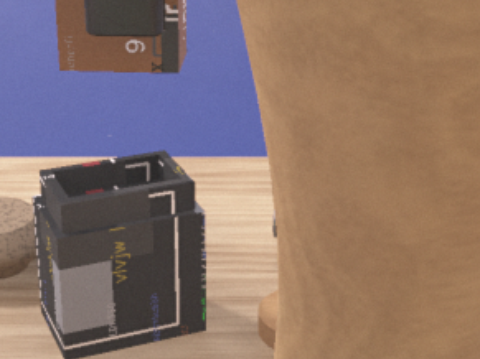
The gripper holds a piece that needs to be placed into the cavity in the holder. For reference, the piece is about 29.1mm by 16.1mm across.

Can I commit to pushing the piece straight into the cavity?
Not yet. Twist the piece 28° counterclockwise, as seen from its upper end. Move the piece 3.3 mm left. Then push it straight in.
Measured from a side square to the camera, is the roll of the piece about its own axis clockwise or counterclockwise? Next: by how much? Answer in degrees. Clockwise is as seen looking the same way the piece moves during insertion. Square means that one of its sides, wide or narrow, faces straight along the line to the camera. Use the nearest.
10° clockwise
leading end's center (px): [124, 61]
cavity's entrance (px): [115, 175]
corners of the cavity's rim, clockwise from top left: [51, 171], [159, 154], [181, 178], [68, 197]
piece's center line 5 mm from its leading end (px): [123, 42]
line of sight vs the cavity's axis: 66°
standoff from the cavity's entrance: 30.7 mm
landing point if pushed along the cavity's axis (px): [128, 175]
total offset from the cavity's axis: 3.4 mm
